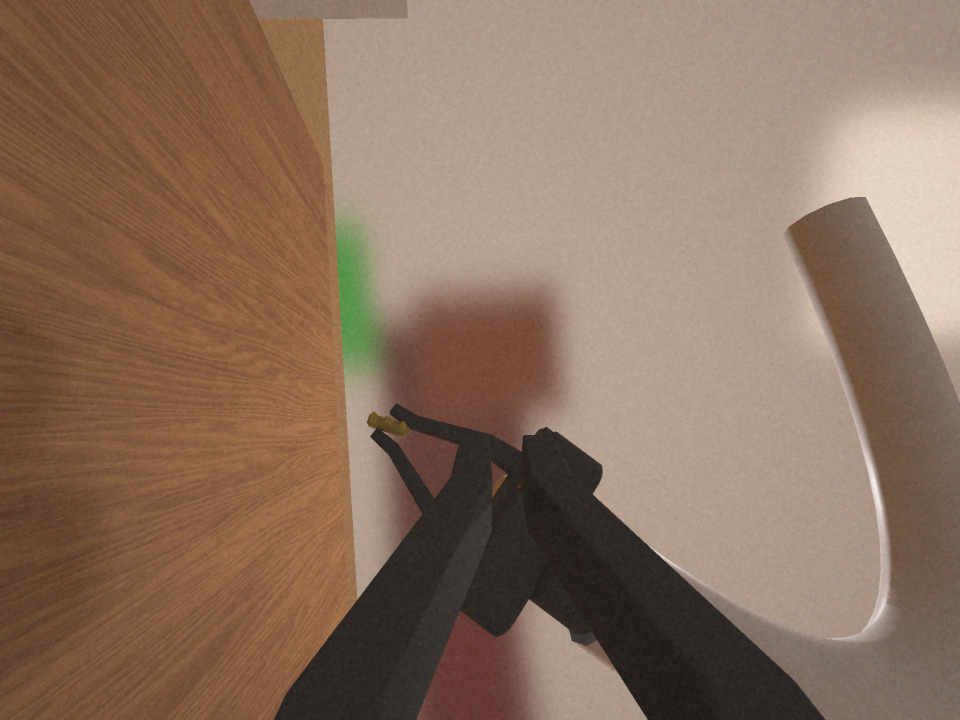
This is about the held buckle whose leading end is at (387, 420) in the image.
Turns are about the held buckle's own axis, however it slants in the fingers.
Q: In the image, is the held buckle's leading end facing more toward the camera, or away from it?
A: toward
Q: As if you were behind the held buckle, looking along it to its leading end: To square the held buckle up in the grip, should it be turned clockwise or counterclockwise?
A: counterclockwise
